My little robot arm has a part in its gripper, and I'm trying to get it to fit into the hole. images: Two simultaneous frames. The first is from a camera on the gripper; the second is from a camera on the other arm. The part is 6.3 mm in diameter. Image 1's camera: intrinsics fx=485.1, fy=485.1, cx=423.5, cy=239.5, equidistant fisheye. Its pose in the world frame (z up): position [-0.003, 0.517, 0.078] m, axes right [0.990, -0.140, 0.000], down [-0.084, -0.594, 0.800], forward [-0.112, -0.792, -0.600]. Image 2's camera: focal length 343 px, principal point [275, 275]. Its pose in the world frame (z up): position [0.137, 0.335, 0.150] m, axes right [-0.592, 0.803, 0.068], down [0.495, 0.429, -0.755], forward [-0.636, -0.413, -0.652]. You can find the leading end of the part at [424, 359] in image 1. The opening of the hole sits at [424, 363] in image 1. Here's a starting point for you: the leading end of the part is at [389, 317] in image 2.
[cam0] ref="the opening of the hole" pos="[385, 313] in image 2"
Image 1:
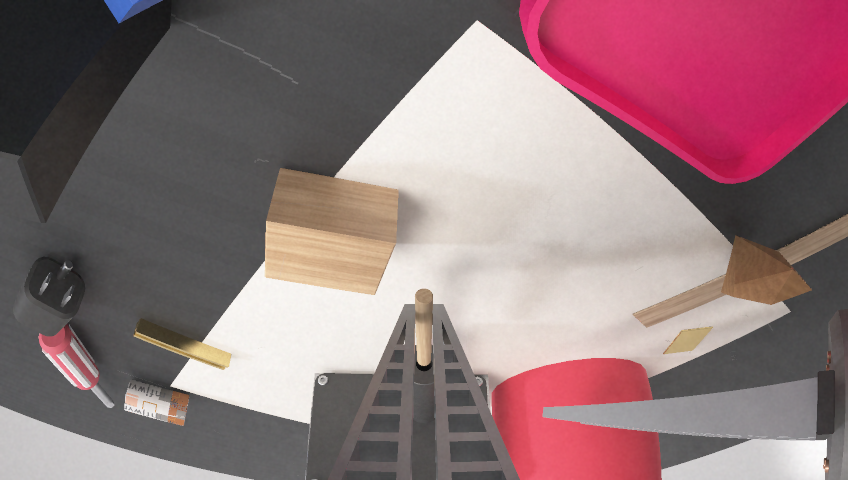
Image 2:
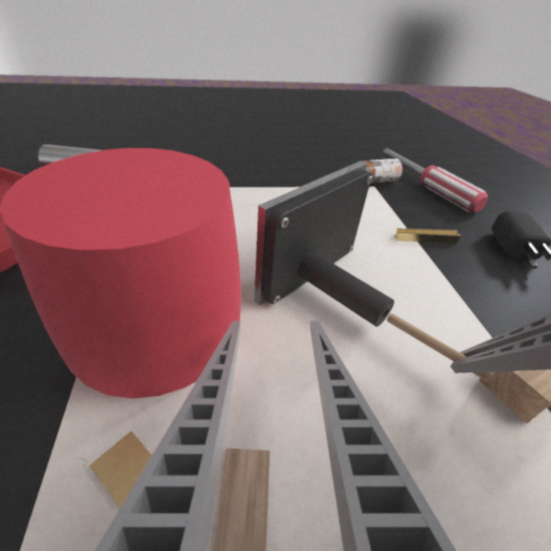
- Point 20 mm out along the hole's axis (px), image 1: [424, 345]
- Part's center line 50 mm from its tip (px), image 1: [423, 311]
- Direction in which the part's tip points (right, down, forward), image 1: [0.00, 0.57, 0.82]
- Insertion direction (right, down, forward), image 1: [0.00, 0.60, 0.80]
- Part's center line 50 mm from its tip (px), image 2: [468, 364]
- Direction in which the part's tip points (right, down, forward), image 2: [-0.72, -0.46, 0.52]
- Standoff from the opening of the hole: 2.9 mm
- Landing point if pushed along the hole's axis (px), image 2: [385, 314]
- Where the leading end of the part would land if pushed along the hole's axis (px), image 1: [424, 362]

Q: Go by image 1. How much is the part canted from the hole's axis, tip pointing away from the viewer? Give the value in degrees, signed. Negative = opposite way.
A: 2

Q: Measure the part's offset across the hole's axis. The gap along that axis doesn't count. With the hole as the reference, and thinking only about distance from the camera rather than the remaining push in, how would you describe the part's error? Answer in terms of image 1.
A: Further from the camera than the target

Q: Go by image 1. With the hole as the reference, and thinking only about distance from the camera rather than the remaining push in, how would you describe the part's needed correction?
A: Closer to the camera
